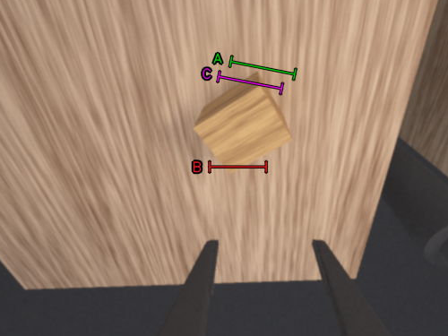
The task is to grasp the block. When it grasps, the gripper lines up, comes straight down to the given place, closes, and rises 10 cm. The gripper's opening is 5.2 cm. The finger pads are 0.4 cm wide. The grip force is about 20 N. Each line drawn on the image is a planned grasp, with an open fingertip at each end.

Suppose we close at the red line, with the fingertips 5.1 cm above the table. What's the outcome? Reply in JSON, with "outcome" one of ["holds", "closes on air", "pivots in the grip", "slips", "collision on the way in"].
{"outcome": "slips"}
